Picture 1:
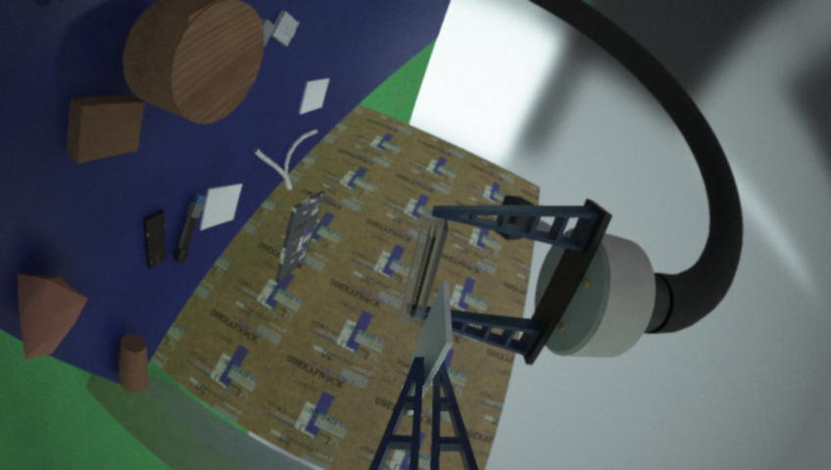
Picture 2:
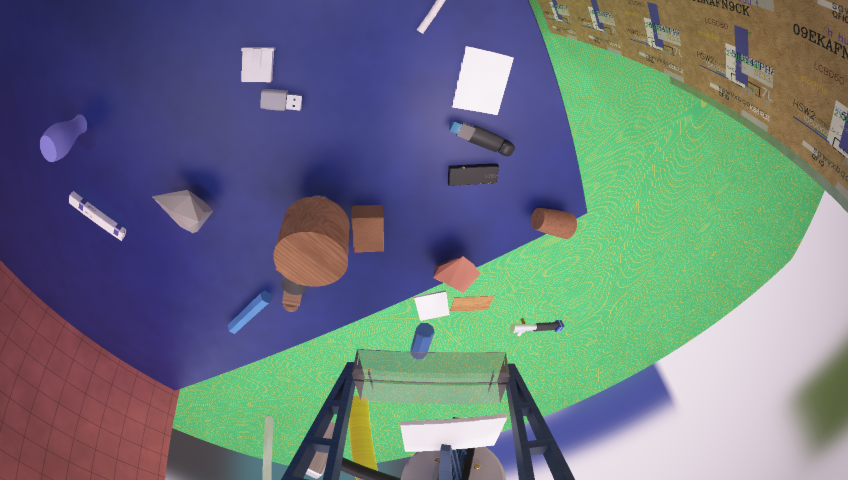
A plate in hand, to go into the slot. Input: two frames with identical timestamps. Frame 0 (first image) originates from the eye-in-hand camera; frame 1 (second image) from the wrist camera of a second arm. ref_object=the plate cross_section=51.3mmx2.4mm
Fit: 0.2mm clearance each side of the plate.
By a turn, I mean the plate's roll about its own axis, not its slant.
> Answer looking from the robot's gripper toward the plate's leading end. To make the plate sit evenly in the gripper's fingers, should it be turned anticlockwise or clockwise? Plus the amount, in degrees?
Anticlockwise, 17°
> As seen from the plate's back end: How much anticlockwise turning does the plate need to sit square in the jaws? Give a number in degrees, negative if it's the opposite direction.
17
